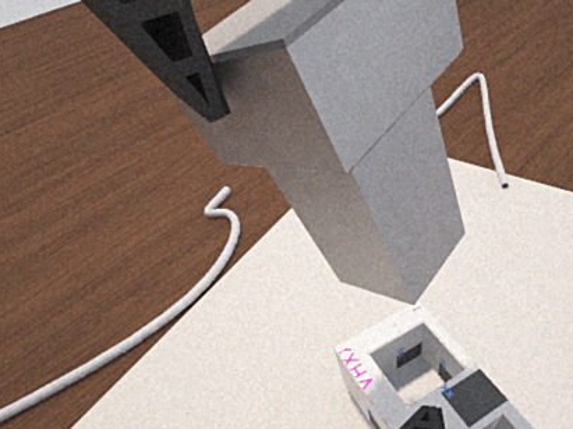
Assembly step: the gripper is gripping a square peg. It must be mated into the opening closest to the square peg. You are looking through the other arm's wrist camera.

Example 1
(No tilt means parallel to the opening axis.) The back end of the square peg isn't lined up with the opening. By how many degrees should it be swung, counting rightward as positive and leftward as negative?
+17.7°

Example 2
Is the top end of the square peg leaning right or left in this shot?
Left.

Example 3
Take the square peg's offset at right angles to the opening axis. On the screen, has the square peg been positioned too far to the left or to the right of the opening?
It has been positioned too far to the left.

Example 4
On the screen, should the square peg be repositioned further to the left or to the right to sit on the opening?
It should be repositioned further to the right.

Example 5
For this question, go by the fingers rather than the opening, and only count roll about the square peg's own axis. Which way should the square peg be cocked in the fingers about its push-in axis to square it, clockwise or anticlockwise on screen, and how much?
clockwise, 11.9°

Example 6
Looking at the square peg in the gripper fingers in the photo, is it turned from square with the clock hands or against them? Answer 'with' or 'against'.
against

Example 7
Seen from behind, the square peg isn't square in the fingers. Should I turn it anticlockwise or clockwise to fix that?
clockwise

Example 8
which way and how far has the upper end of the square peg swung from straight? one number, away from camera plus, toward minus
+3.2°

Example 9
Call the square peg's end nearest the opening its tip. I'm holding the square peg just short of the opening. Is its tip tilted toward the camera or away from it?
Toward the camera.

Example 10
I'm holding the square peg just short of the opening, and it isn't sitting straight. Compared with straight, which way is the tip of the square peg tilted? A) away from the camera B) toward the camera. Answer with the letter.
B

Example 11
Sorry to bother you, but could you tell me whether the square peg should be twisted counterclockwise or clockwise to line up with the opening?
Clockwise

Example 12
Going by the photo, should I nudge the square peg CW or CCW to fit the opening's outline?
Nudge it 21.7° CW.

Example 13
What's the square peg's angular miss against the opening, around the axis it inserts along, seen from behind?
21.7 degrees counterclockwise

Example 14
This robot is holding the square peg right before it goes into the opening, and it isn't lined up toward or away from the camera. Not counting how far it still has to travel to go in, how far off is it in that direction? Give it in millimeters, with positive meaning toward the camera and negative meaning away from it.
-5.6 mm

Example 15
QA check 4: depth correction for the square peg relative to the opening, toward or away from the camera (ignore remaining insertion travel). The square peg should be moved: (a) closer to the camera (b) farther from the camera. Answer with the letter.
a

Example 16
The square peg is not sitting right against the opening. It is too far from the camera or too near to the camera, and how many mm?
Too far from the camera, by 5.6 mm.
